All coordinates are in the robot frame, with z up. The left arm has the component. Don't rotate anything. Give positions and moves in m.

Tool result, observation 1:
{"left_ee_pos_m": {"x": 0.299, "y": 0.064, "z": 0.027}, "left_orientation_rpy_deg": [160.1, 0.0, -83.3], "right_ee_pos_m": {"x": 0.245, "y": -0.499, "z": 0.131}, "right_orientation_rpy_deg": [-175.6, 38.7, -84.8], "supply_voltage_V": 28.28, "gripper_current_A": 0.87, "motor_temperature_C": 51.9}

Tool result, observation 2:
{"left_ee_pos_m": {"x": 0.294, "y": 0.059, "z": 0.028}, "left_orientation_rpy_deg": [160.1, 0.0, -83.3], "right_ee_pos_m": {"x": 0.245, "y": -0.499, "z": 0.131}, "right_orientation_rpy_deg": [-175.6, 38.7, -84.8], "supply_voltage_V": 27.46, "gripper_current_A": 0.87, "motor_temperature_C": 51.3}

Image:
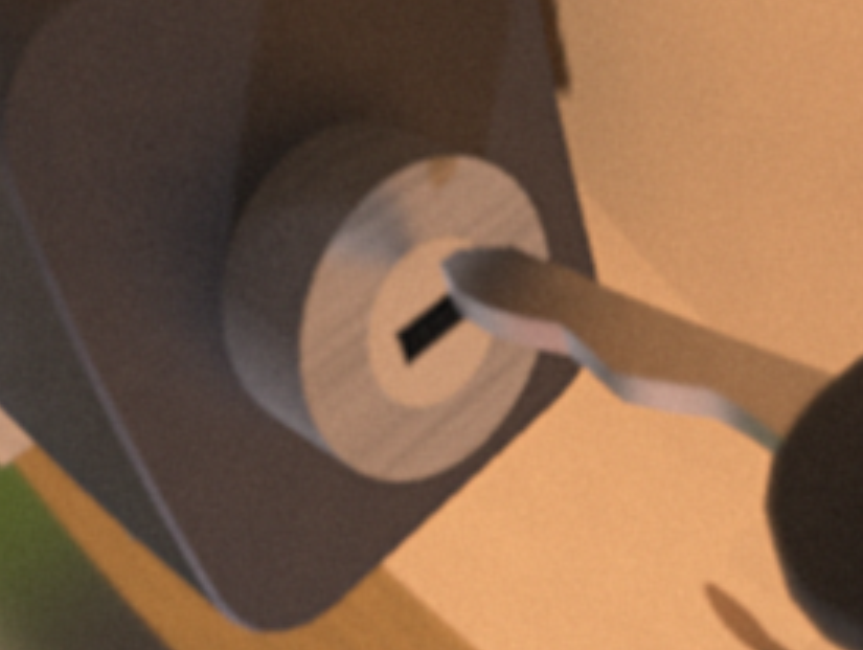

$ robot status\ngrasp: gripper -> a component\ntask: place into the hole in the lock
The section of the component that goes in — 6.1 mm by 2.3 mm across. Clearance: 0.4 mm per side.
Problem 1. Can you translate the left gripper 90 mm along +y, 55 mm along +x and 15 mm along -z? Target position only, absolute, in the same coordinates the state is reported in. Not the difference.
{"x": 0.349, "y": 0.149, "z": 0.013}
